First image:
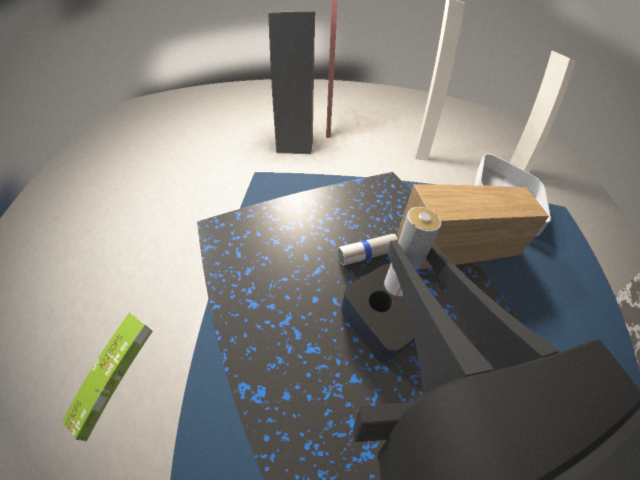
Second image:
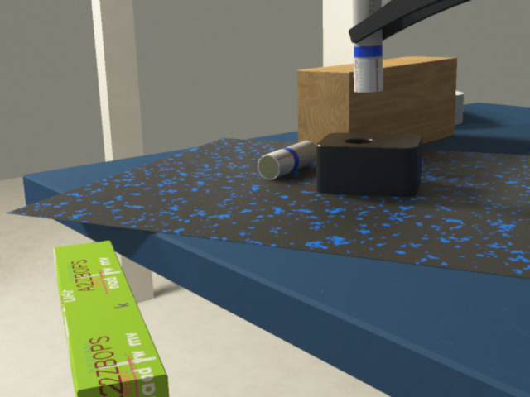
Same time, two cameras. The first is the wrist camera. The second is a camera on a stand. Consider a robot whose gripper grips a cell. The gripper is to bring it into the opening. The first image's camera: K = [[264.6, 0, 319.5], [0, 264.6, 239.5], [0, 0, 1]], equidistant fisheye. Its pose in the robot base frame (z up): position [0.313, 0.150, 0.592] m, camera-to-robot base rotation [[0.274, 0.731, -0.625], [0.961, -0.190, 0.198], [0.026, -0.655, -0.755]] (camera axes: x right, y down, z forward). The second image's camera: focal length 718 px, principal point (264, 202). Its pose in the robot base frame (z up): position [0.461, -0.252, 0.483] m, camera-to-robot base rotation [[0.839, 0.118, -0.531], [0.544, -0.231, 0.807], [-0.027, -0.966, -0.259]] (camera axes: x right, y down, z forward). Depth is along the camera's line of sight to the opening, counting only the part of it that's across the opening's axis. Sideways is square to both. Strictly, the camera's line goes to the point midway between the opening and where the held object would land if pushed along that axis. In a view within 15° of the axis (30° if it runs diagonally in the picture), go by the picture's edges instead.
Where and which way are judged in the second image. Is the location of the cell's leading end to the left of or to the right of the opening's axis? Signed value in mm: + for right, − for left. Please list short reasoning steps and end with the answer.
Bottom at (368, 91), opening at (359, 141)
Gap along the axis ≈ 37.5 mm
Pushed straight in, it lands at (368, 141)
Its miss has a component of 9.3 px right
Scale that way ≈ 1.33 px/mm
Offset = 9.3 / 1.33 = 7.0 mm
Answer: 7.0
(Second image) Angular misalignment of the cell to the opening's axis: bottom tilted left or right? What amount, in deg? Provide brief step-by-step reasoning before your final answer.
Bottom at (368, 91)
50 mm back along its center line: (367, 22)
If it were straight, that would be at (369, 22)
The difference has a component of 2.0 px left
At about 1.39 px/mm, that's 2.0 / 1.39 = 1.4 mm
Its rear end leans asin(1.4 / 50) = 2° that way, so its bottom points right
Answer: right, 2°
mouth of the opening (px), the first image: (380, 301)
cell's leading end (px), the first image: (397, 284)
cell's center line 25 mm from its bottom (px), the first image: (405, 265)
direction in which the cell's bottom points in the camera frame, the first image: [-0.01, 0.67, 0.74]
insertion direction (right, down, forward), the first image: [-0.03, 0.65, 0.76]
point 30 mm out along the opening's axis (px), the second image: (359, 101)
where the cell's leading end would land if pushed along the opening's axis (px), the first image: (386, 306)
